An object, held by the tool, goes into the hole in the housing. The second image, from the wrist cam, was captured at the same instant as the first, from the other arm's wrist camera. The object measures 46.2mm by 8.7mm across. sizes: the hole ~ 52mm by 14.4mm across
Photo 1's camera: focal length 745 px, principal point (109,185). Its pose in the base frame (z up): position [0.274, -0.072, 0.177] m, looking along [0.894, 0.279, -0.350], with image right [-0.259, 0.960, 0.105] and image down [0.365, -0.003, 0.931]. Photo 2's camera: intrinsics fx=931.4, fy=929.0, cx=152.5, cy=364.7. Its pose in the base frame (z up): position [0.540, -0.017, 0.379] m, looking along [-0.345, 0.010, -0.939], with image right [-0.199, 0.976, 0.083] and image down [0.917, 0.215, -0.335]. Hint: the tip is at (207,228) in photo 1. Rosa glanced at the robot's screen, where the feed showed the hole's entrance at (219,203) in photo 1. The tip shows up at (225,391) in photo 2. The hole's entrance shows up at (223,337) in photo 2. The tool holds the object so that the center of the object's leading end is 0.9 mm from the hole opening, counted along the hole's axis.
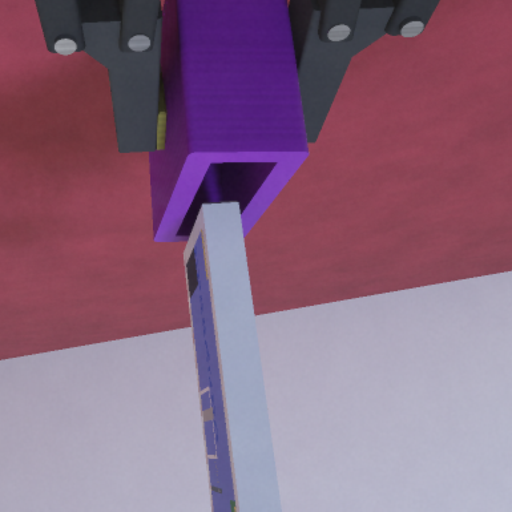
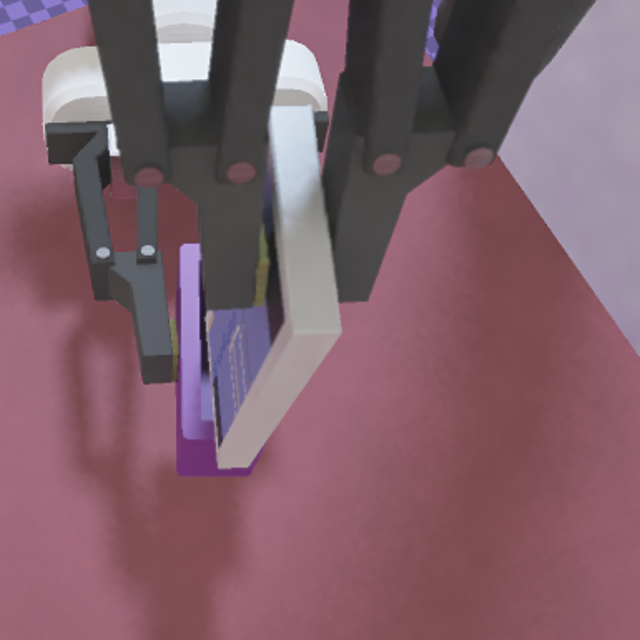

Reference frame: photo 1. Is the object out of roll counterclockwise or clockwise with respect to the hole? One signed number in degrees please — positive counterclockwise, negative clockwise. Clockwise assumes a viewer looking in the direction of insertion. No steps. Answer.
+3

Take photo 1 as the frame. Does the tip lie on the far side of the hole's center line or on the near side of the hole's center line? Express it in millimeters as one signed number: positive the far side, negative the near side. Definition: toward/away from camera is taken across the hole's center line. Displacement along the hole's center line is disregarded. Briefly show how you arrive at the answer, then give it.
Photo 1: tip at (207,228), hole at (219,203)
Photo 2: tip at (225,391), hole at (223,337)
Let g be the gap along the axis, d the offset away from photo 1's camera, and s the offset to the right in photo 1
s ≈ -3.6 mm
In photo 1 it looks 6.3 mm out along the axis: 0.94 g + 0.33 d = 6.3
In photo 2 it looks -15.1 mm out along the axis: 0.38 g - 0.83 d + 0.41 s = -15.1
Solving: g = 0.8 mm, d = 16.8 mm
Final answer: +16.8

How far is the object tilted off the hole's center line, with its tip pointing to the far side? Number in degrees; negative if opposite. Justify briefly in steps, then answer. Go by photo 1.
If it were straight, the object would be seen about 73° from end-on
It's seen about 74° from end-on
Its tail end leans 74 - 73 = 1° to the far side, so its tip points to the near side
Final answer: -1

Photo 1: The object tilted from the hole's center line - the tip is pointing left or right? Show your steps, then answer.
Tip at (207,228)
50 mm back along its center line: (231,425)
If it were straight, that would be at (224,426)
The difference has a component of 7.3 px right
At about 4.17 px/mm, that's 7.3 / 4.17 = 1.8 mm
Its tail end leans asin(1.8 / 50) = 2° that way, so its tip points left
Final answer: Left

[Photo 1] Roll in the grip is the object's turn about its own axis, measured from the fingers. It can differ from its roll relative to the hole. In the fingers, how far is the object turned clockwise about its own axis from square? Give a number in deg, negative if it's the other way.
0

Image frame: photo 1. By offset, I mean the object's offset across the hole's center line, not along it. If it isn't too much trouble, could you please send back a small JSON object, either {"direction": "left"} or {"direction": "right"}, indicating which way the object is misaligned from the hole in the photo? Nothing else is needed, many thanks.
{"direction": "left"}
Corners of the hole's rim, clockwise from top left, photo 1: (210,162), (277,162), (226,235), (175,235)
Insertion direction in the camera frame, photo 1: [-0.03, -0.93, 0.36]
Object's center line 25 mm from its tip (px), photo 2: (237,363)
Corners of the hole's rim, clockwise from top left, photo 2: (198,259), (244,260), (250,420), (201,420)
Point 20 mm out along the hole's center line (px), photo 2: (229,311)
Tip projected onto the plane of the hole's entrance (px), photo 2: (225,392)
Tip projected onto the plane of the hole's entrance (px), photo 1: (207,225)

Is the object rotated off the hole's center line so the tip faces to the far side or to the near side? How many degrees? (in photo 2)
1° to the far side
